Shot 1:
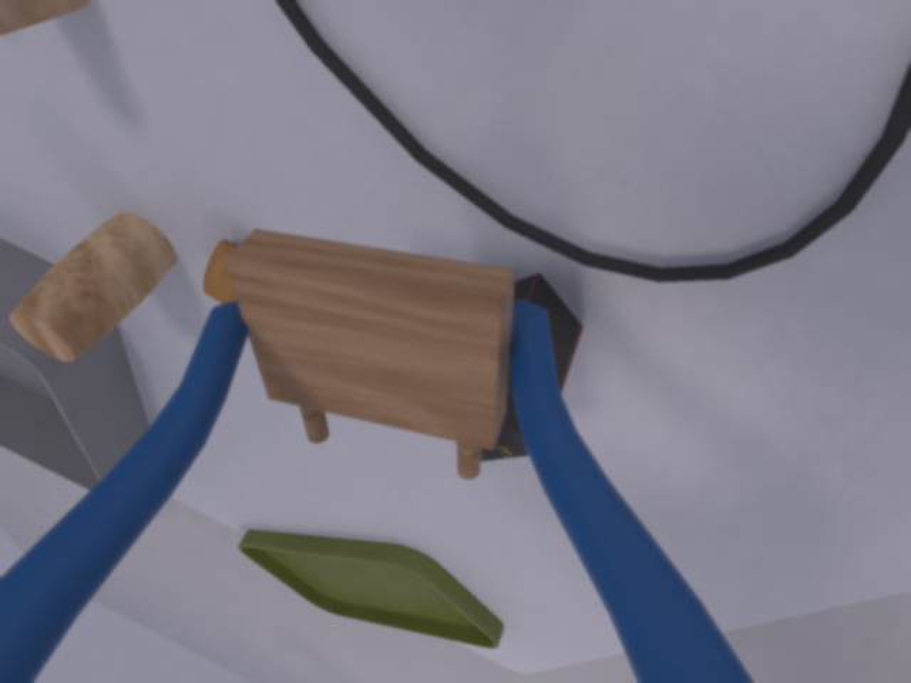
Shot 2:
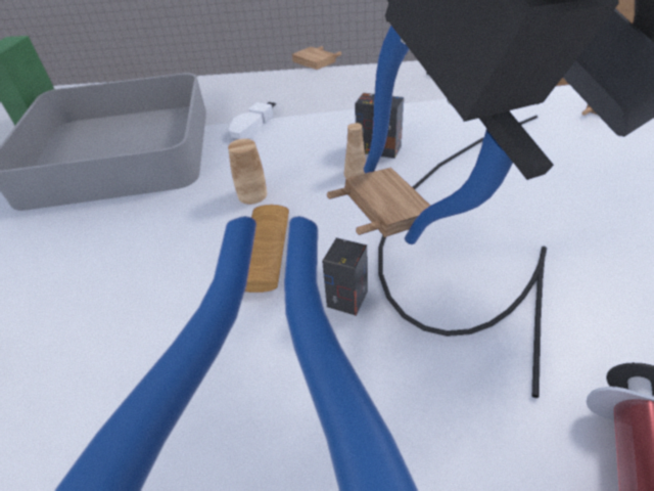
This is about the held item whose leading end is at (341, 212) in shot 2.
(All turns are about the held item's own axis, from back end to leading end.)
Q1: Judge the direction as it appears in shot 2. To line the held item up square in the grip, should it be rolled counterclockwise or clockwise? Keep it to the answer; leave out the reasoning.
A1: clockwise
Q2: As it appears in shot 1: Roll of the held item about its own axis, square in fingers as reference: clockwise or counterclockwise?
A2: clockwise
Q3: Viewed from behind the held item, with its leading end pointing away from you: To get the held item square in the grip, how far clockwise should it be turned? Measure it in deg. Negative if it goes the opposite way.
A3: -16
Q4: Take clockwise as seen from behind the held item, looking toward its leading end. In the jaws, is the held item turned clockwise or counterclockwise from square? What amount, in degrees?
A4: clockwise, 16°
